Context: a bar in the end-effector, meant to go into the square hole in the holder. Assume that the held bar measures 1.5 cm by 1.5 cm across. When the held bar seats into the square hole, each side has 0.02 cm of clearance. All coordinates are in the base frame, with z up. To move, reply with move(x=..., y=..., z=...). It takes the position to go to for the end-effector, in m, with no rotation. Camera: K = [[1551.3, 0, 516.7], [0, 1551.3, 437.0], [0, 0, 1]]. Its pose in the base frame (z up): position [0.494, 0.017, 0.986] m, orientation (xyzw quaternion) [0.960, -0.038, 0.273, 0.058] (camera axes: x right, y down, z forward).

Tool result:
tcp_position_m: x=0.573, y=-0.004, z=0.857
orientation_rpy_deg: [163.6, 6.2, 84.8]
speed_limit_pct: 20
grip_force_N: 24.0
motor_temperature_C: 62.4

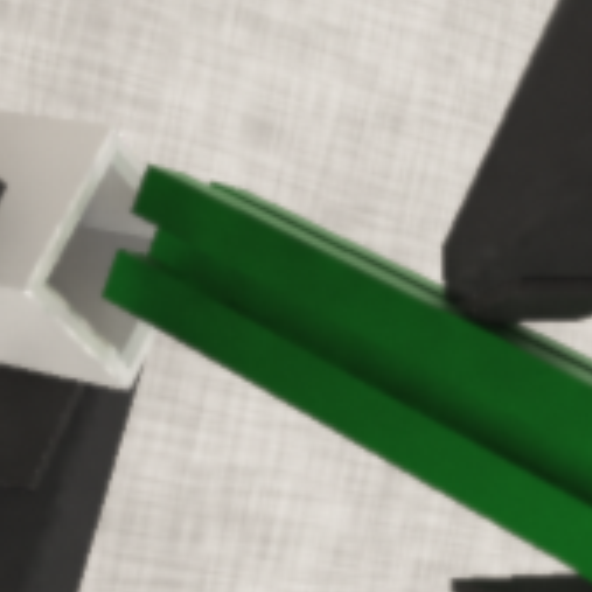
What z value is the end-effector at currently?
0.857 m

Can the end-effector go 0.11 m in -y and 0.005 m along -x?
move(x=0.568, y=-0.114, z=0.857)
